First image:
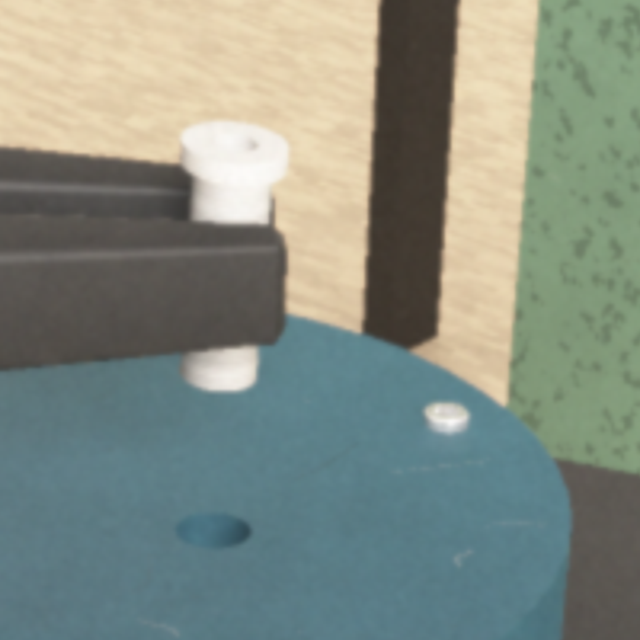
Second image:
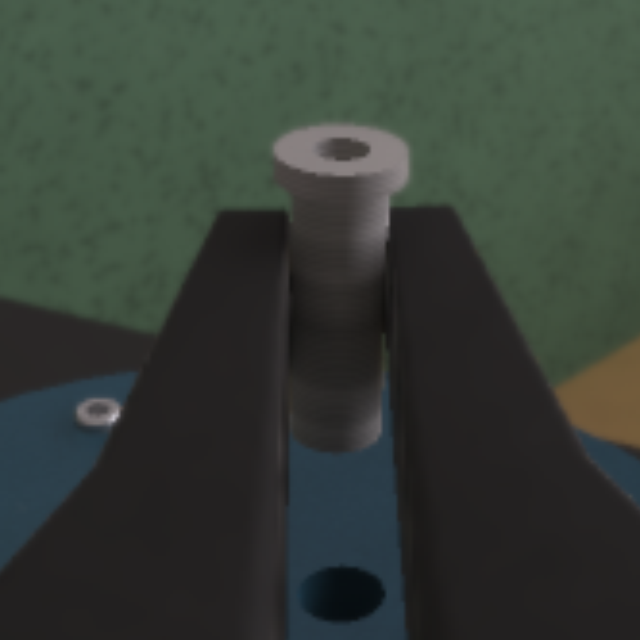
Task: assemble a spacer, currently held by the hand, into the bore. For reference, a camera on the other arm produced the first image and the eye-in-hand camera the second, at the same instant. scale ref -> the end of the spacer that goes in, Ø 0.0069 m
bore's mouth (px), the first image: [213, 530]
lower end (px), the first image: [217, 373]
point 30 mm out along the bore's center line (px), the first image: [220, 236]
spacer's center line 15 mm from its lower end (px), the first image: [229, 224]
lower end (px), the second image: [335, 428]
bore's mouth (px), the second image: [341, 593]
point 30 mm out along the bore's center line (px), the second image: [331, 272]
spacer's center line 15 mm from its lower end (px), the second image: [338, 250]
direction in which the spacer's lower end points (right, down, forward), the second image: [-0.06, 0.89, 0.45]
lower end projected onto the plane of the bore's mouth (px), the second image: [341, 592]
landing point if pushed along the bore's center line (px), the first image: [214, 530]
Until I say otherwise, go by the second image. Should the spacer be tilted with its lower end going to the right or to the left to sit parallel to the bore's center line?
right
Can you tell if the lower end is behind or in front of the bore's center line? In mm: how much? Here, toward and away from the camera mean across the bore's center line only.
0 mm
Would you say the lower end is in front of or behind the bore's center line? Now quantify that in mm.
0 mm
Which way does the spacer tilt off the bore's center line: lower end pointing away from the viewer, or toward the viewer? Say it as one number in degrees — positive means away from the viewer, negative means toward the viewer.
-2
